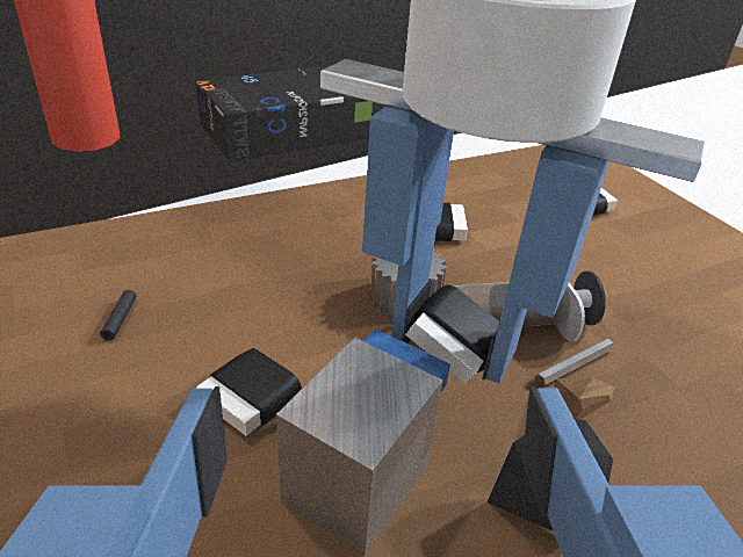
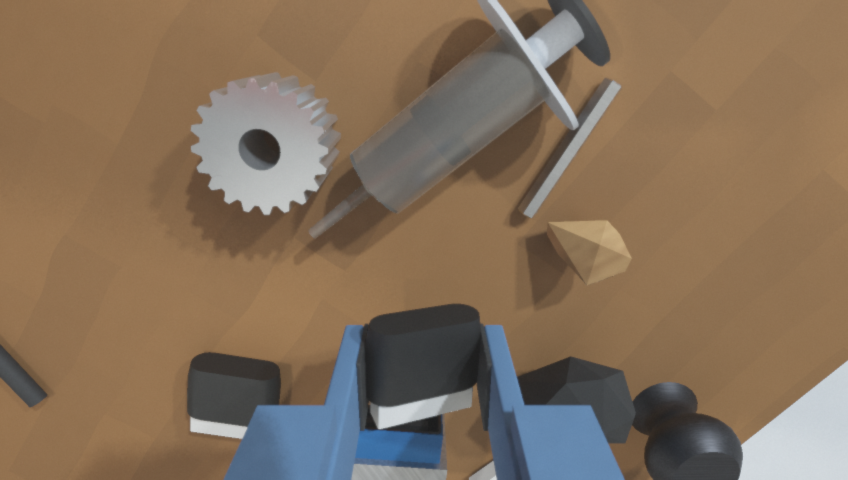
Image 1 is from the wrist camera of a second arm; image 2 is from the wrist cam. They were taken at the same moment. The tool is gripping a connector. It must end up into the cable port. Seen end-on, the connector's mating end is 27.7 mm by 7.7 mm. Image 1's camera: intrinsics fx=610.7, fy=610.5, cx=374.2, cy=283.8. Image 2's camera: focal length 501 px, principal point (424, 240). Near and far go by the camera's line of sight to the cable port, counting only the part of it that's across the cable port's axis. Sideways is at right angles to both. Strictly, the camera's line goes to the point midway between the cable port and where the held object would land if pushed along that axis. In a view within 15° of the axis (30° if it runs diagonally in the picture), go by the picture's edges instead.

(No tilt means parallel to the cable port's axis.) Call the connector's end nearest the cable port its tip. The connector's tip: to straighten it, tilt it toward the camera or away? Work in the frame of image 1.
Away, by 3°.
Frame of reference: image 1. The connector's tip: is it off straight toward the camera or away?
Toward, by 3°.
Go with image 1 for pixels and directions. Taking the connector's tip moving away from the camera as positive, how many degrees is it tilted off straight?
-3°
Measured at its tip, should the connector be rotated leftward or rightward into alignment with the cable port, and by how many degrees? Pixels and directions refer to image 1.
Leftward, 2°
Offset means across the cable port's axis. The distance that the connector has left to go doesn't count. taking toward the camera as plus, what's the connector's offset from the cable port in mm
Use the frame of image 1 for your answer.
+5.0 mm
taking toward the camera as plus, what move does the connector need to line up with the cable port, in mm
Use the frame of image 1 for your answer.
-5.0 mm
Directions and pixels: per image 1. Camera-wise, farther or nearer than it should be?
Nearer
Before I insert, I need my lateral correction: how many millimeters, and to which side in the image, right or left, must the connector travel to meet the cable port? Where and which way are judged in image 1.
7.3 mm, left
